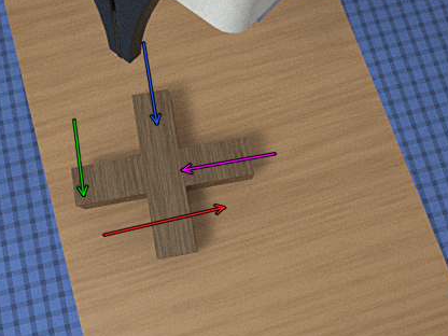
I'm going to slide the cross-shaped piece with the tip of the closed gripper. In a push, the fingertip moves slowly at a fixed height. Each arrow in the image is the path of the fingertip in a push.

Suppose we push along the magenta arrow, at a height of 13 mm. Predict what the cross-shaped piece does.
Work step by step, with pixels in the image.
The push goes from [274, 153] to [182, 170].
In the image, it goes mostly left.
The center of mass is at [164, 173].
The push's line passes through the center of mass.
Pushing left, through the center of mass, slides it with almost no turn.
Answer: It slides along with almost no turn.
